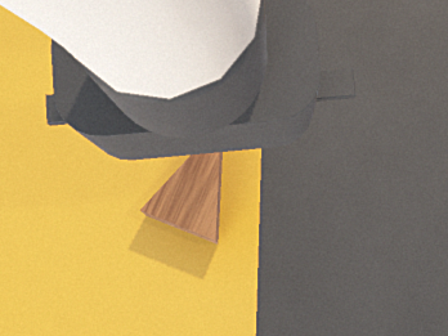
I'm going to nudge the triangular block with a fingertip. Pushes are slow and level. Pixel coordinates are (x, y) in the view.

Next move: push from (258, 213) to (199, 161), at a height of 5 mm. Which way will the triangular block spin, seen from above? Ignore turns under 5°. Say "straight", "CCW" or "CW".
CCW
